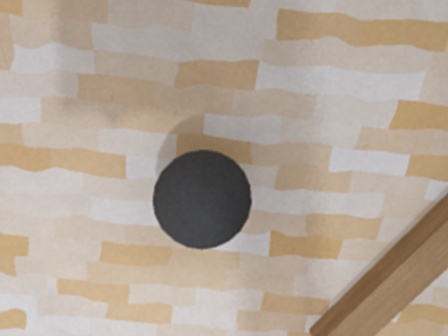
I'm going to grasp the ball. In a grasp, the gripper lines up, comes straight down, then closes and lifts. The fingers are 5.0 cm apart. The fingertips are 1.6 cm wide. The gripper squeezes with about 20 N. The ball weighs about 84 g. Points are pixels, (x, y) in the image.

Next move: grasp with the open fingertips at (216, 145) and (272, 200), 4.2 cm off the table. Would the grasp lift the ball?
No
